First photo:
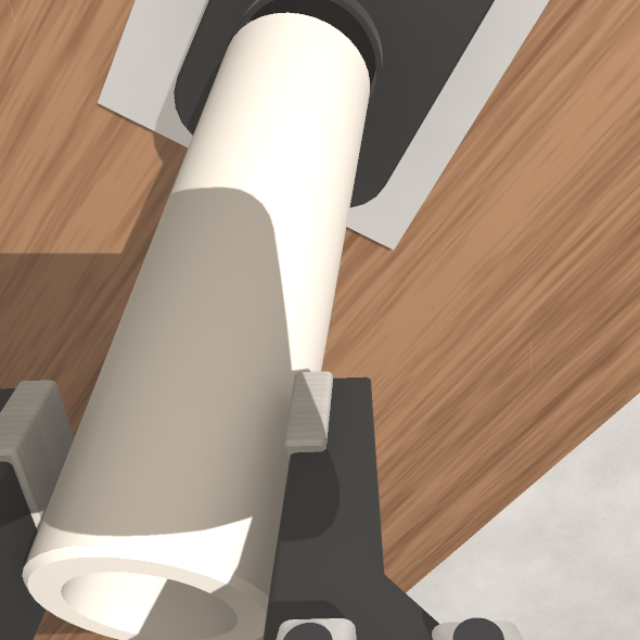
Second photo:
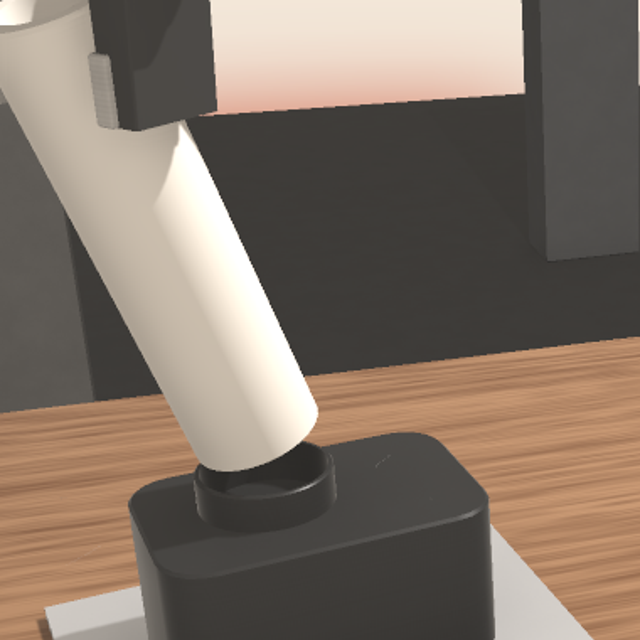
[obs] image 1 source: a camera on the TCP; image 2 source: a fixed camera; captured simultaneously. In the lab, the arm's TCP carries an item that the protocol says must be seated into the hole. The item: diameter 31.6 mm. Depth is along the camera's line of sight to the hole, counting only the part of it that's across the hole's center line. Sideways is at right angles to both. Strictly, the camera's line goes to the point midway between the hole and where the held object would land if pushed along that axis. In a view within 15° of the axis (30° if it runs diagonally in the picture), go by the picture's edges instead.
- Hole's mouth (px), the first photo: (305, 69)
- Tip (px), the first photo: (297, 81)
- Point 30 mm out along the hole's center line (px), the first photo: (292, 111)
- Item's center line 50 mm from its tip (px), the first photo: (251, 243)
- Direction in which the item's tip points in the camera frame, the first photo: [0.08, -0.76, 0.64]
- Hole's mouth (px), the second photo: (264, 466)
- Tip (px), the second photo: (257, 430)
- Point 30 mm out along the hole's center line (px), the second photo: (251, 357)
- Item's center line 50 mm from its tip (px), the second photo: (174, 263)
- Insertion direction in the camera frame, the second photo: [-0.02, 0.91, 0.41]
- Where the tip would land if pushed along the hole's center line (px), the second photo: (261, 465)
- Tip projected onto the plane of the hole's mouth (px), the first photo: (301, 69)
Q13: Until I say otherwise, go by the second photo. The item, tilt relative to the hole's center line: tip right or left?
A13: Right
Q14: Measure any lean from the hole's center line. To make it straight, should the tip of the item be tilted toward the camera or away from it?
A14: The tip should be tilted 8° toward the camera.
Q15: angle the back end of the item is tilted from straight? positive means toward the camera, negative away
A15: +8°
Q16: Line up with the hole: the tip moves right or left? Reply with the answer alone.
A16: Right
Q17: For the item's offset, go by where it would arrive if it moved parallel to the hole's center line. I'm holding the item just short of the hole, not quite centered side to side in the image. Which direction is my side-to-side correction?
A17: Rightward.
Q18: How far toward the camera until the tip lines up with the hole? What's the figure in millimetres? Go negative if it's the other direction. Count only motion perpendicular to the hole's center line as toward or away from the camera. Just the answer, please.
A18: +0.8
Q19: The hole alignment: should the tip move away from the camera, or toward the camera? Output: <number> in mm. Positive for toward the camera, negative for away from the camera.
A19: +0.8
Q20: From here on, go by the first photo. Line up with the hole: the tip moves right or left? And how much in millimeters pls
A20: Right, 1.0 mm
